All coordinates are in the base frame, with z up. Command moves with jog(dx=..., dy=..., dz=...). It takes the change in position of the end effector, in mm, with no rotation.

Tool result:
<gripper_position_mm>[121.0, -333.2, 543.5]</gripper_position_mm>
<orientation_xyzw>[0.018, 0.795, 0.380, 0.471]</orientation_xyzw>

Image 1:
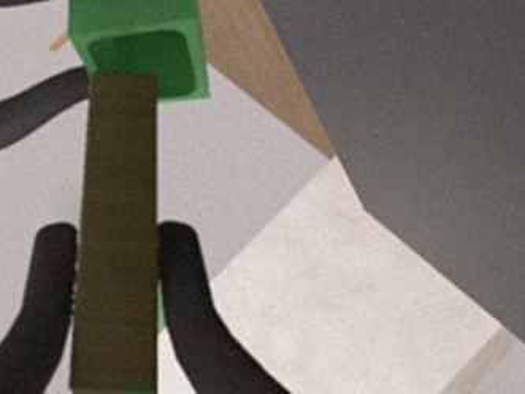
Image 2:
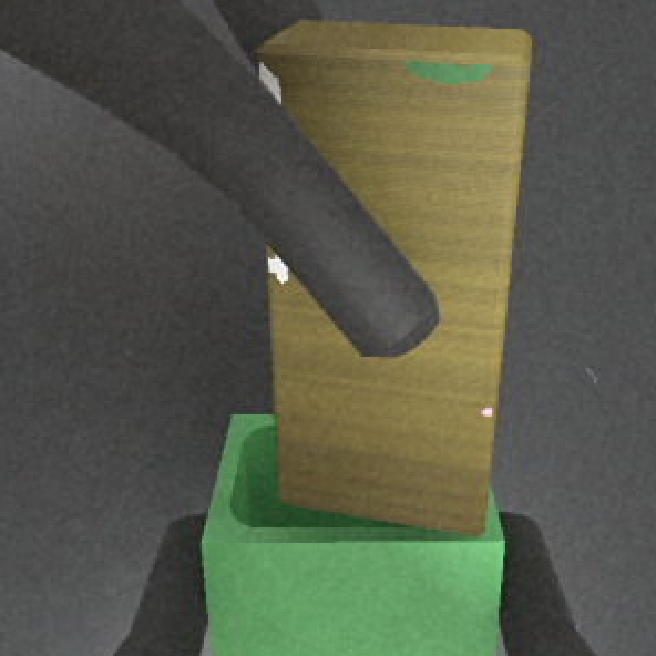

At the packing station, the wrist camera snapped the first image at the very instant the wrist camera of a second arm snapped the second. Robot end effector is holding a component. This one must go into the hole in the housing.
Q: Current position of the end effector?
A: [121.0, -333.2, 543.5]
